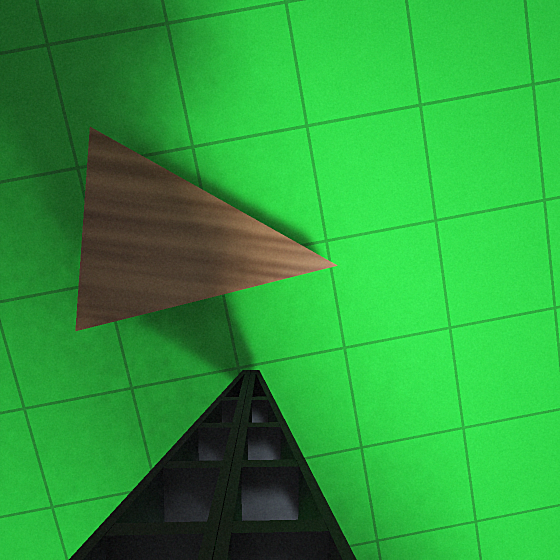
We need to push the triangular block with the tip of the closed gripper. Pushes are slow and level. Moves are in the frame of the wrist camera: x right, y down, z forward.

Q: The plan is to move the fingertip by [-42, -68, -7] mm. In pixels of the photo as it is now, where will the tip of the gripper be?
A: [152, 230]

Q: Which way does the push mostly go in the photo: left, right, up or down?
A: up

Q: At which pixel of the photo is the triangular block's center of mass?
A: [179, 244]

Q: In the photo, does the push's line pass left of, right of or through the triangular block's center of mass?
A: Left of it

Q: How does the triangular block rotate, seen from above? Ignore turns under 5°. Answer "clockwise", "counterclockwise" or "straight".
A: clockwise

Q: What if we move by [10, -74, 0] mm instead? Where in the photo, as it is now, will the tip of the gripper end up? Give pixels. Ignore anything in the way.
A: [272, 221]

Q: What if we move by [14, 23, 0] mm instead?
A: [282, 432]
